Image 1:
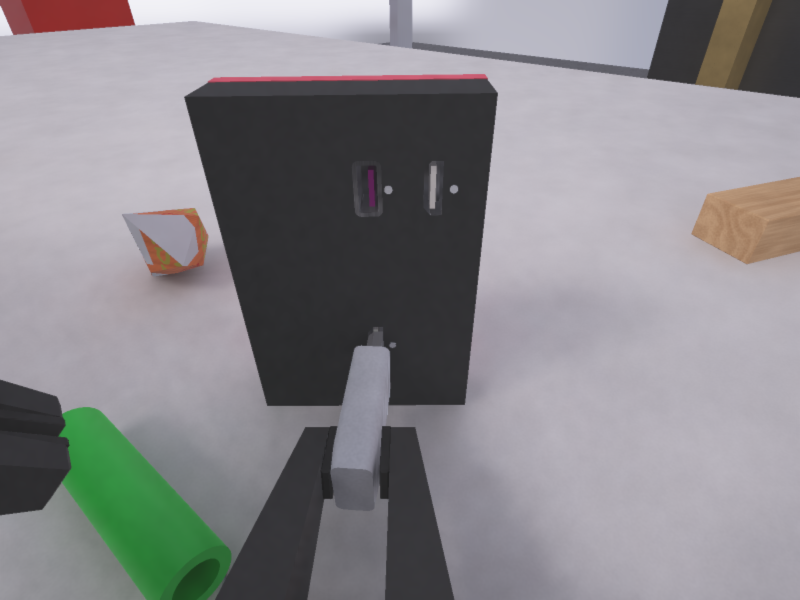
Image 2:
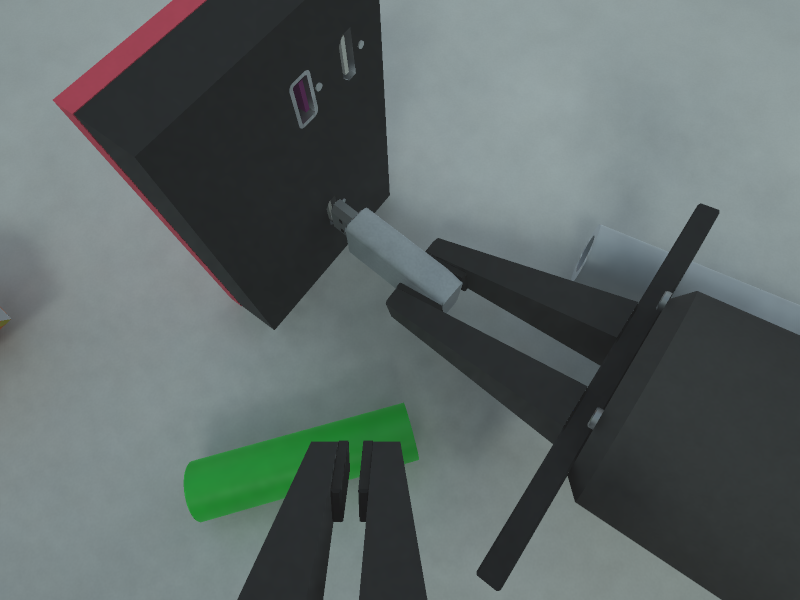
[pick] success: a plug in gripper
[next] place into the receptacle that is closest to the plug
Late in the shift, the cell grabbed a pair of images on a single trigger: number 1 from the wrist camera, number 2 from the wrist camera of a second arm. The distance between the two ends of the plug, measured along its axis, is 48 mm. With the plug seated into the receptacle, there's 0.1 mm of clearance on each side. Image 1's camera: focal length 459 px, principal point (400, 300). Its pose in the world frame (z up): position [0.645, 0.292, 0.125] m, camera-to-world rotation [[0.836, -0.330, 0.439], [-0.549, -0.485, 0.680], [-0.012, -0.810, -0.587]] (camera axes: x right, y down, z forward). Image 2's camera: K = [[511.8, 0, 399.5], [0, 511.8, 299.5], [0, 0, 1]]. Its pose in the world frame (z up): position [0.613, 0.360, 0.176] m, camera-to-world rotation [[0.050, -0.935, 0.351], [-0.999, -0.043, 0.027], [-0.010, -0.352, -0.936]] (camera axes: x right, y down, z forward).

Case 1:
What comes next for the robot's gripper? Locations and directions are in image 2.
Tilt the plug's back end 4° toward the top of the picture, pivoting on its tip. Then guide it straight in.
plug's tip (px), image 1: (376, 347)
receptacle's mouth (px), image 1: (376, 344)
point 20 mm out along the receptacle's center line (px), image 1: (373, 392)
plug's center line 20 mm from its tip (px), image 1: (368, 397)
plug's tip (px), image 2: (336, 214)
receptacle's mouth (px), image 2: (333, 212)
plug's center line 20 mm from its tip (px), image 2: (382, 249)
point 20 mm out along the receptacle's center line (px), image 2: (381, 244)
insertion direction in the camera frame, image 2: [-0.81, -0.55, 0.22]
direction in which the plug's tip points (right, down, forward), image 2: [-0.76, -0.61, 0.22]
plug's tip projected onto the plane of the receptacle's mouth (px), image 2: (333, 211)
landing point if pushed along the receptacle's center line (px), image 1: (376, 344)
